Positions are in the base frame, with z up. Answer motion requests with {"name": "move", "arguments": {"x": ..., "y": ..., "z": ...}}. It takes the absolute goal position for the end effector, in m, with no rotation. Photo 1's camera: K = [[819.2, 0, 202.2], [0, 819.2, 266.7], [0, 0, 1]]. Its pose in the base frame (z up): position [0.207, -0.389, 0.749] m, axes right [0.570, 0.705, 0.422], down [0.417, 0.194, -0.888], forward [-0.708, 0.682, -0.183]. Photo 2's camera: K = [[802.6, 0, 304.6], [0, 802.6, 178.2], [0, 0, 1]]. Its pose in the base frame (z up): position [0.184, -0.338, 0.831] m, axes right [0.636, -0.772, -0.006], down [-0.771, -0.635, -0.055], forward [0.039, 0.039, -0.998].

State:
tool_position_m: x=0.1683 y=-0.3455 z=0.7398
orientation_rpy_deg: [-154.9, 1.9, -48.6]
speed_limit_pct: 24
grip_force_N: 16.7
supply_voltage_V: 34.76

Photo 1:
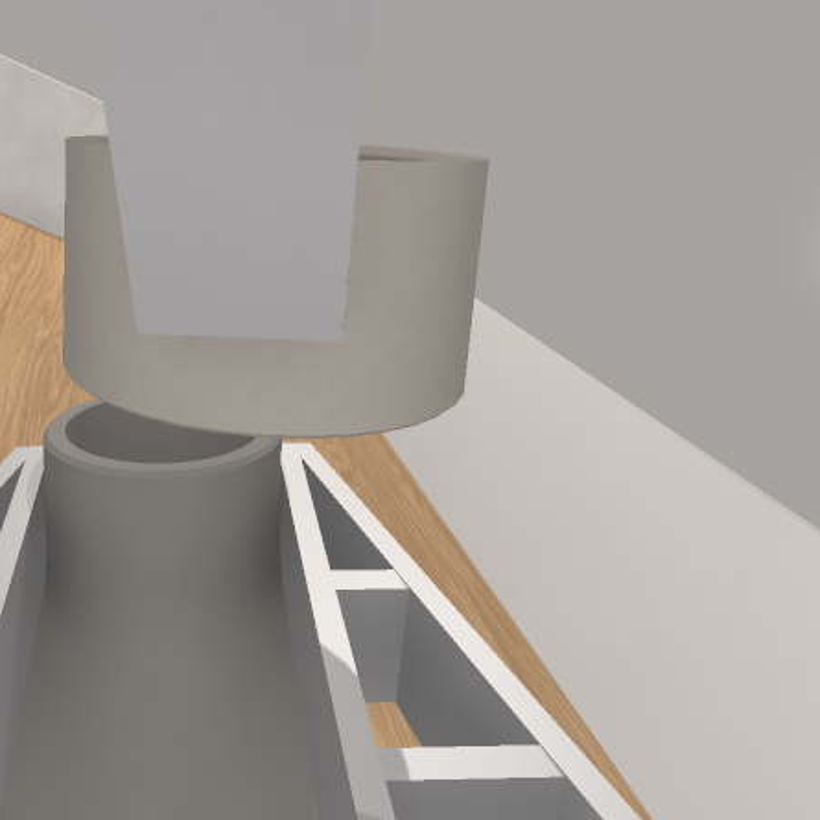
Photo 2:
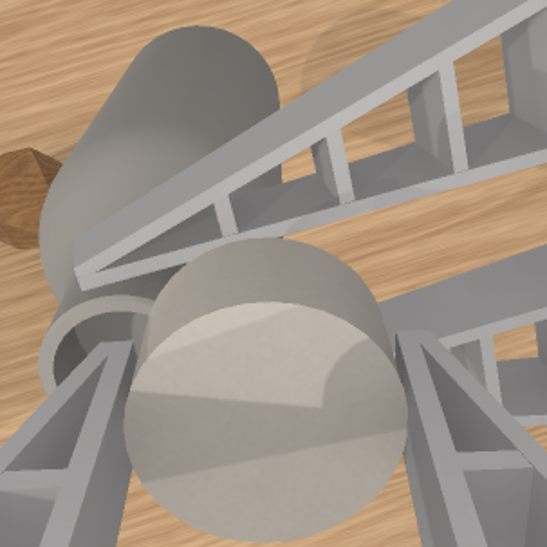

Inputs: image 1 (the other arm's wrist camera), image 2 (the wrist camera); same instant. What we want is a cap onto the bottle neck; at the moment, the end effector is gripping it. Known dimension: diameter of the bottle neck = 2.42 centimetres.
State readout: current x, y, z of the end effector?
x=0.1683 y=-0.3455 z=0.7398
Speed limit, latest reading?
24%
